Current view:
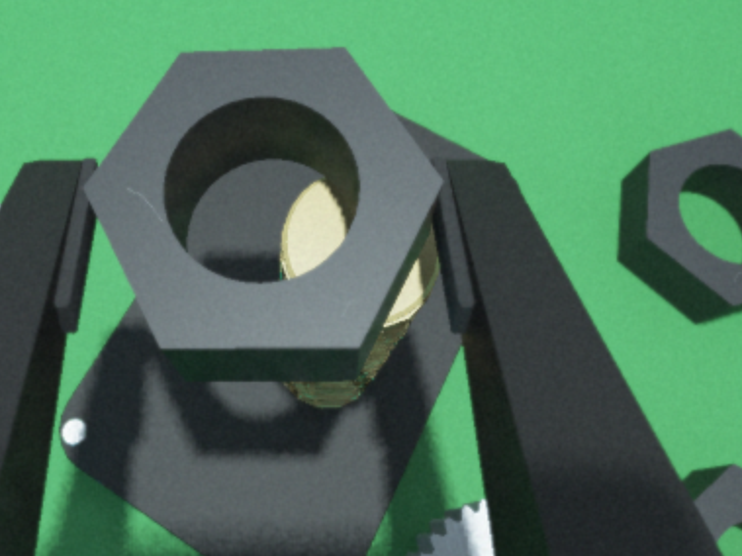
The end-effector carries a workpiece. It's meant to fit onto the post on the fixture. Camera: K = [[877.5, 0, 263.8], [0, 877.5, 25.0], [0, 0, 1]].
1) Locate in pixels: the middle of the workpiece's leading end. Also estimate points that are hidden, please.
(271, 238)
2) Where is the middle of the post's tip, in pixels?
(362, 242)
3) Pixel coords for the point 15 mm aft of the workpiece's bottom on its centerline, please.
(264, 200)
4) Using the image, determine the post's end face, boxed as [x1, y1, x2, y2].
[288, 172, 437, 319]
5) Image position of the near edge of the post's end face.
(350, 318)
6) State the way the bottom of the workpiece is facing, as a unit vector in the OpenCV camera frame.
[0.07, 0.53, 0.85]
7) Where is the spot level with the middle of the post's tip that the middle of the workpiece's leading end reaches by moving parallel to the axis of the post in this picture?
(271, 243)
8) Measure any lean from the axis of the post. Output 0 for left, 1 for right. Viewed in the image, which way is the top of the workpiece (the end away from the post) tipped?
0
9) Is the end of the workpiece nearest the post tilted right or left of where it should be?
right
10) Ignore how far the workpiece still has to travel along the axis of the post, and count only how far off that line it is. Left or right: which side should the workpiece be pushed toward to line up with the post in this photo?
right
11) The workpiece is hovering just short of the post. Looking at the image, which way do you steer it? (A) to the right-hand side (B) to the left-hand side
A
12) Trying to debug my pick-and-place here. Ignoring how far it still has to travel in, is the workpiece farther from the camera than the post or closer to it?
Closer
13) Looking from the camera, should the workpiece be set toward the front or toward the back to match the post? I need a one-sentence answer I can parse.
It should be set toward the back.
